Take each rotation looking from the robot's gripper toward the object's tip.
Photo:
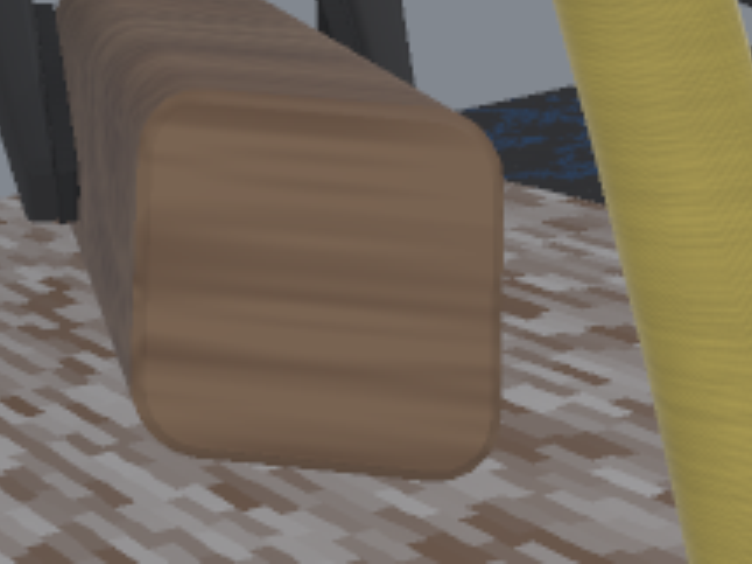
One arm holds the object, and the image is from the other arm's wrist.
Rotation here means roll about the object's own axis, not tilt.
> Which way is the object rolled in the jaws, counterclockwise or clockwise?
counterclockwise
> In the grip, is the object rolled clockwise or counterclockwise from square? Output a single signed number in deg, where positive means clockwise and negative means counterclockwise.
-7
